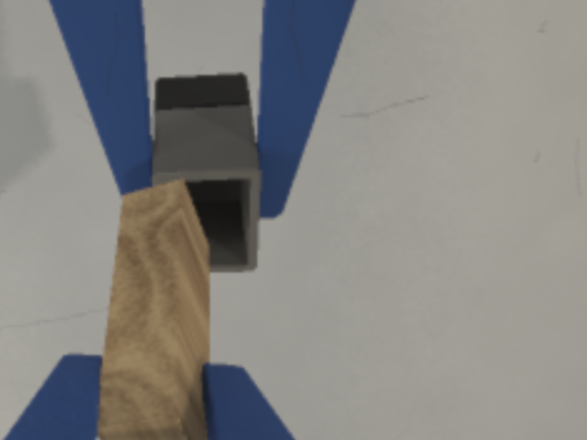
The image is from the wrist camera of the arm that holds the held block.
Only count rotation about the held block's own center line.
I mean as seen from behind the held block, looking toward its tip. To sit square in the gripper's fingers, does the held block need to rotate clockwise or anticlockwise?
clockwise
